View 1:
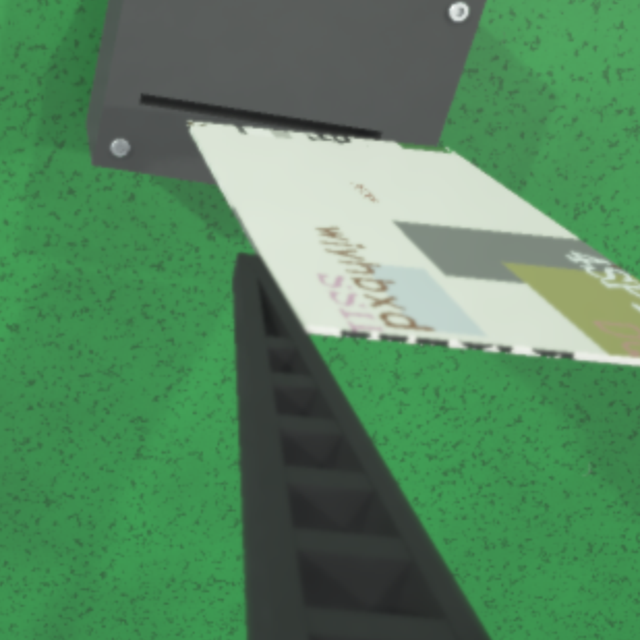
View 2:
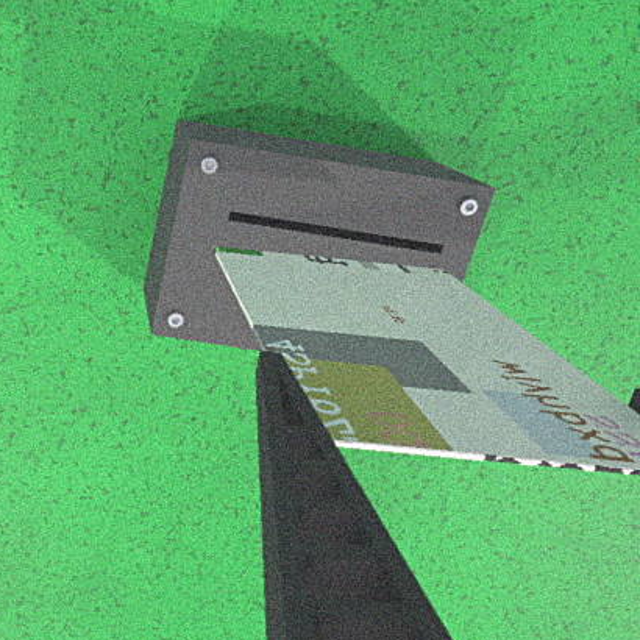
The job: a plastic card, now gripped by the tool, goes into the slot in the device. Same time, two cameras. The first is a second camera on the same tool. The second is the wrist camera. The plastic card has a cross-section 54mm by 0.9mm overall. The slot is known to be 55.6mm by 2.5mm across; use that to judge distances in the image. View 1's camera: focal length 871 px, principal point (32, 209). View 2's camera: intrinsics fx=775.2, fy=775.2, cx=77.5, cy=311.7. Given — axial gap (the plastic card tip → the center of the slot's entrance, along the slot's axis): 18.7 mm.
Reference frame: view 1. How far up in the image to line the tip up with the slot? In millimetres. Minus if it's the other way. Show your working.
Tip at (317, 136), slot at (261, 117)
Gap along the axis ≈ 18.7 mm
Pushed straight in, it lands at (293, 112)
Its miss has a component of 5.4 px up in the image
Scale that way ≈ 4.33 px/mm
Offset = 5.4 / 4.33 = 1.2 mm
Answer: -1.2
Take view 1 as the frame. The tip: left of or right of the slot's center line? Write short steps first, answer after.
Tip at (317, 136), slot at (261, 117)
Gap along the axis ≈ 18.7 mm
Pushed straight in, it lands at (293, 112)
Its miss has a component of 31.7 px right
Scale that way ≈ 4.46 px/mm
Offset = 31.7 / 4.46 = 7.1 mm
Answer: right
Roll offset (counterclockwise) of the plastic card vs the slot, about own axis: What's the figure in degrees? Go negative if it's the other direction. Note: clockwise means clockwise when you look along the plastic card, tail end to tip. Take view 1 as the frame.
3
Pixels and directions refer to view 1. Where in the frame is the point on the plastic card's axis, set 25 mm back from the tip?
(357, 176)
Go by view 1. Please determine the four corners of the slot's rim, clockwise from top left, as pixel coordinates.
(141, 93), (382, 131), (379, 142), (139, 104)
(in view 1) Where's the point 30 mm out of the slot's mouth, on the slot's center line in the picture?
(296, 159)
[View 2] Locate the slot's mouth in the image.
(336, 232)
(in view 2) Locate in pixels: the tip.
(328, 259)
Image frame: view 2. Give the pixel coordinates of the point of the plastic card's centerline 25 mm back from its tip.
(363, 296)
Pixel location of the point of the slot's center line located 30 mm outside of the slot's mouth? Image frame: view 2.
(376, 269)
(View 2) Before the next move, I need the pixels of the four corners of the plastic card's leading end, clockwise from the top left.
(219, 246), (437, 268), (436, 272), (218, 250)
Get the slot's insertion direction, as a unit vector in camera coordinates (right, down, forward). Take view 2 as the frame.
[0.02, -0.36, 0.93]
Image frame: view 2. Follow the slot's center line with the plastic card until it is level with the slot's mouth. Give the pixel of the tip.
(307, 237)
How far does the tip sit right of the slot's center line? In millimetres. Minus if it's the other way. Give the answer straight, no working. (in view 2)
-7.1
